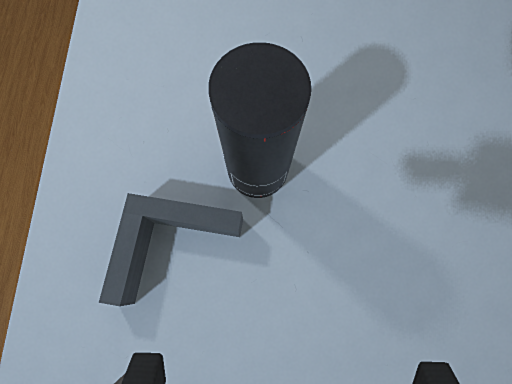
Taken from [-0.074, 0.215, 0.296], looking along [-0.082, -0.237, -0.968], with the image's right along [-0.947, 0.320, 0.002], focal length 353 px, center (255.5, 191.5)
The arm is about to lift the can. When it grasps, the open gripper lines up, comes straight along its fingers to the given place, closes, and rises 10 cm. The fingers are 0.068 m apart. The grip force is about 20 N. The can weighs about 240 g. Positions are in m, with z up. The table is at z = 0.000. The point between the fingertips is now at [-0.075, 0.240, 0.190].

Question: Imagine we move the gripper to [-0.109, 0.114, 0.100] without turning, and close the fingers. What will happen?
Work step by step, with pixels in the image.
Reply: Open fingertips: [200, 101] and [311, 104]
Their height above the table: 0.100 m
Way in: clear.
The fingers overlap it by 0.048 m from their tips.
Width at the pads: 0.052 m
Once gripped, the pads press on it head-on.
Weight: about 240 g
Center of mass: [258, 138]
The pads can hold that.
Answer: It's held firmly, and lifts cleanly.

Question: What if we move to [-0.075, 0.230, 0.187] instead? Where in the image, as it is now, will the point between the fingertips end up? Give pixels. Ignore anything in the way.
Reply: [277, 335]

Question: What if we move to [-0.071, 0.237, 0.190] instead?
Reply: [270, 368]

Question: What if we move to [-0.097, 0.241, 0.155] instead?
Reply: [336, 331]

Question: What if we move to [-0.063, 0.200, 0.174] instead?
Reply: [211, 251]
